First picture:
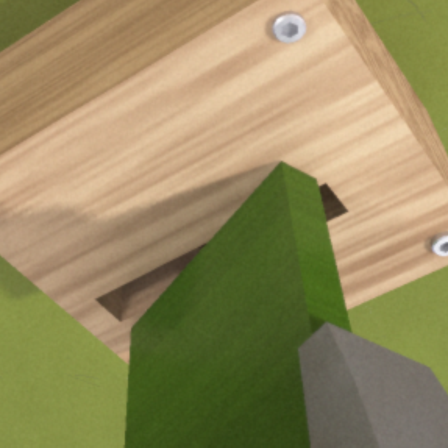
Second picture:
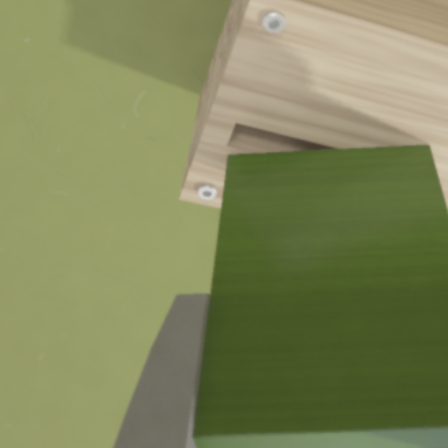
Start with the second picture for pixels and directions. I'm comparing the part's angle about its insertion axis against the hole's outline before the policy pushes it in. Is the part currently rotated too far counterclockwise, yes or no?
Yes.
